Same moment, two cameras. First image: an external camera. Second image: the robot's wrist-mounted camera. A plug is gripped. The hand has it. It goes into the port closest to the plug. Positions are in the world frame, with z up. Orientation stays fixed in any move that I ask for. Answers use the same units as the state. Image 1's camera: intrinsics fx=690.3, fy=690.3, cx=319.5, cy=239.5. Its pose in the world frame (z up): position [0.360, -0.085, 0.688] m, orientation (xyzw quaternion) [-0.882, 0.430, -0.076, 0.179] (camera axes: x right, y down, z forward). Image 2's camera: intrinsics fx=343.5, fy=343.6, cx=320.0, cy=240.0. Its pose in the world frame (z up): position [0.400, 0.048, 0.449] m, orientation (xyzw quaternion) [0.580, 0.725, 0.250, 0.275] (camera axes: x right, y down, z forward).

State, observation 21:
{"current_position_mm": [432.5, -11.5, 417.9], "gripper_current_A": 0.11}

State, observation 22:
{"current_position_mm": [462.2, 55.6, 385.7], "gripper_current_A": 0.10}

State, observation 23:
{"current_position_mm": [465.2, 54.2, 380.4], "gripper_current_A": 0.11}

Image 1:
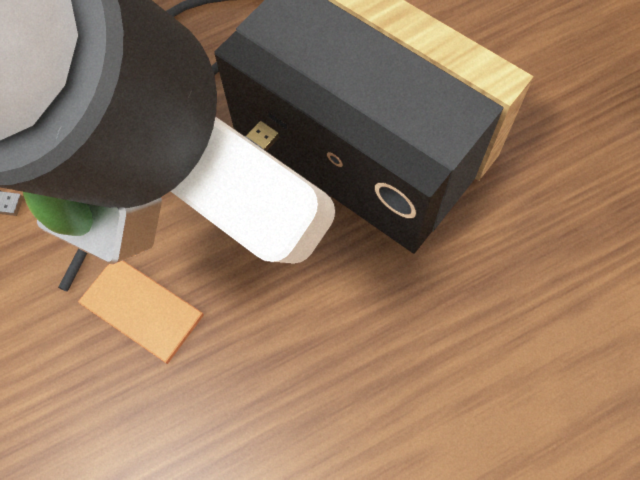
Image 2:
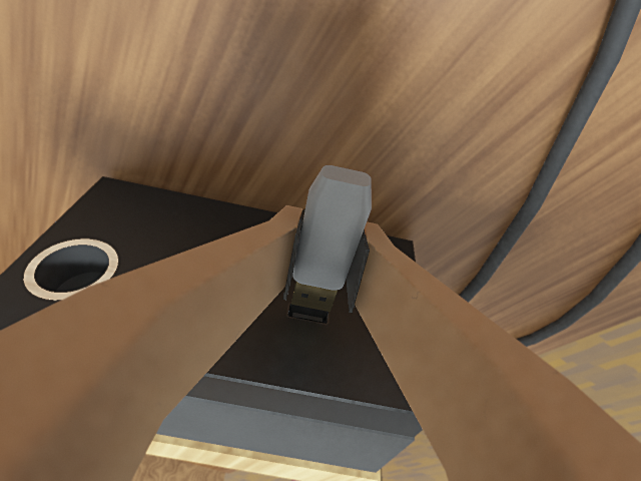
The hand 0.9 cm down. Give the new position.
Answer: [465.2, 54.2, 371.4]
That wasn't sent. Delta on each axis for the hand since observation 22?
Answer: [3.0, -1.4, -5.3]
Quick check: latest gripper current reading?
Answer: 0.11 A
